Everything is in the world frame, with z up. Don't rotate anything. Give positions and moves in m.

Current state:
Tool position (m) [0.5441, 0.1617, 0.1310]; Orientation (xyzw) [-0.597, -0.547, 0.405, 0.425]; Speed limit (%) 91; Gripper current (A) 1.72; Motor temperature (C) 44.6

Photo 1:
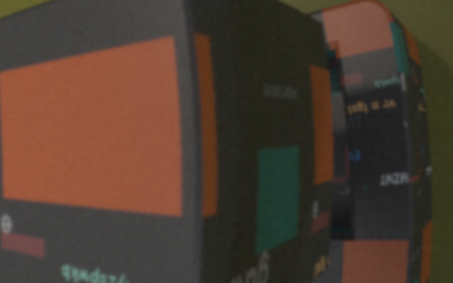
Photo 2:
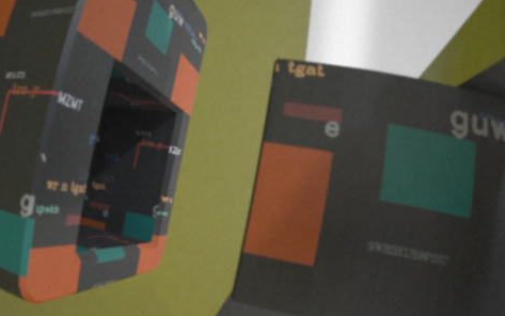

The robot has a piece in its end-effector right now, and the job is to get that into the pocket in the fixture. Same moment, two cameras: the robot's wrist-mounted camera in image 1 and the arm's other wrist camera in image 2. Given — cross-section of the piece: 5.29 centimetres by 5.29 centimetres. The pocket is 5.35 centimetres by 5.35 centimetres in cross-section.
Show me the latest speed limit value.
91%
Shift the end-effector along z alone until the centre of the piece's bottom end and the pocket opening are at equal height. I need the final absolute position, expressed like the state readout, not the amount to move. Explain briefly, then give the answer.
Now at [0.5441, 0.1617, 0.1310]
Move by [0.0000, 0.0000, -0.0454]
x: 0.5441 + 0.0000 = 0.5441
y: 0.1617 + 0.0000 = 0.1617
z: 0.1310 - 0.0454 = 0.0856
Final answer: [0.5441, 0.1617, 0.0856]
